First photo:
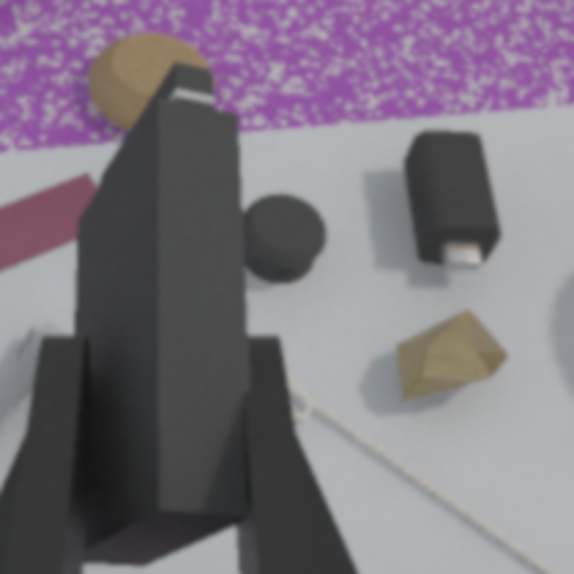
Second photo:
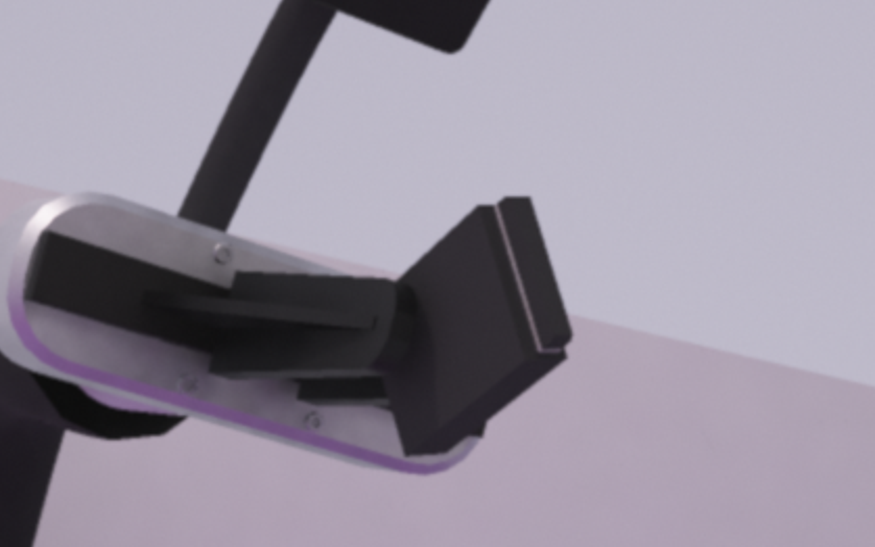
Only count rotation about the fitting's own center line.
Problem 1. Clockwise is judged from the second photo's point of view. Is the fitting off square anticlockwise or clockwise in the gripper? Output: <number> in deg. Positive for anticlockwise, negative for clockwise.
20

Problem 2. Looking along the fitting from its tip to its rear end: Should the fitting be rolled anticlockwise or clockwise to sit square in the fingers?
Clockwise

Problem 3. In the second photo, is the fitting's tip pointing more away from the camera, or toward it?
Toward

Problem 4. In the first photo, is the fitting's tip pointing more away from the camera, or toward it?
Away
